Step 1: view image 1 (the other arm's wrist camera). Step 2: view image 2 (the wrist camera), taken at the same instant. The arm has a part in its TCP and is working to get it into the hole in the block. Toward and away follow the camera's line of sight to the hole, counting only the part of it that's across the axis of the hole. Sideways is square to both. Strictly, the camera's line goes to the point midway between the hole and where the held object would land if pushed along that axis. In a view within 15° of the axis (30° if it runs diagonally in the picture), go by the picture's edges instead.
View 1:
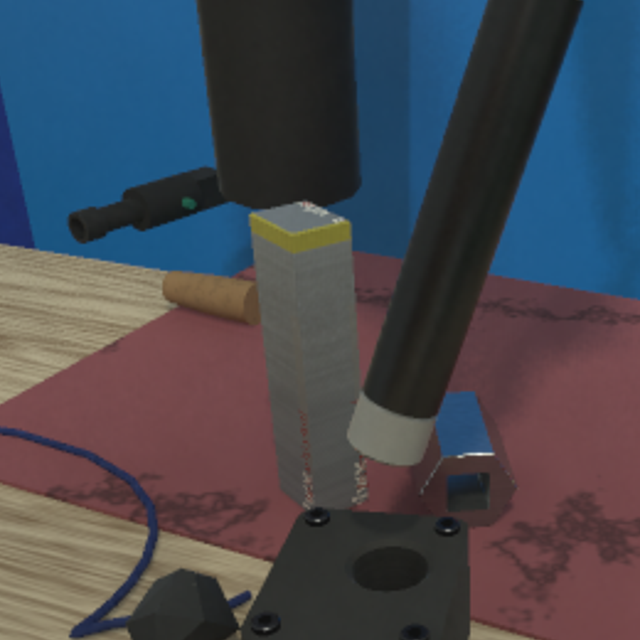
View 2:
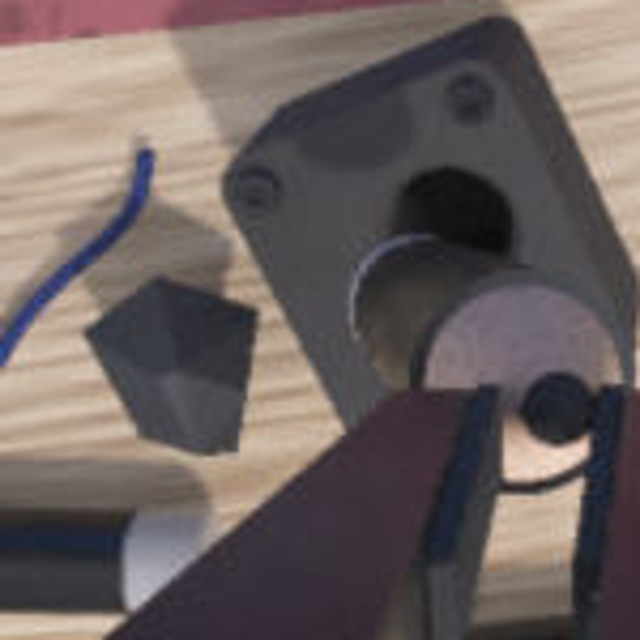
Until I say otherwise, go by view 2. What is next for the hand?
Swing the part's rear end 5 degrees left and 20 degrees farther from the camera, pivoting on its leading end. Then push it straight in.
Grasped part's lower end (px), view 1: (384,449)
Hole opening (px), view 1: (389,564)
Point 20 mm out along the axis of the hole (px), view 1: (385,493)
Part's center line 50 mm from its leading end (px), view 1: (454,242)
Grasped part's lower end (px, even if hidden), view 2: (418,305)
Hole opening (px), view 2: (449,232)
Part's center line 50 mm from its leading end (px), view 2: (456,333)
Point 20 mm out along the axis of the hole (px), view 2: (430,276)
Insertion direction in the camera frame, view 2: [0.00, -0.35, 0.94]
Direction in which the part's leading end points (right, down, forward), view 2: [-0.23, -0.08, 0.97]
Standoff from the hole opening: 32.0 mm
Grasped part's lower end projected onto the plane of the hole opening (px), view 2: (449,231)
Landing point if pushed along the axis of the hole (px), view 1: (390,563)
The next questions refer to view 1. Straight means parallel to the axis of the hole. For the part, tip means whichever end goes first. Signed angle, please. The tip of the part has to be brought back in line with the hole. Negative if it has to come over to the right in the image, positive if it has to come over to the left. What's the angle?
-20°
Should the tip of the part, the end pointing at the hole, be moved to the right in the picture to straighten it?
Yes
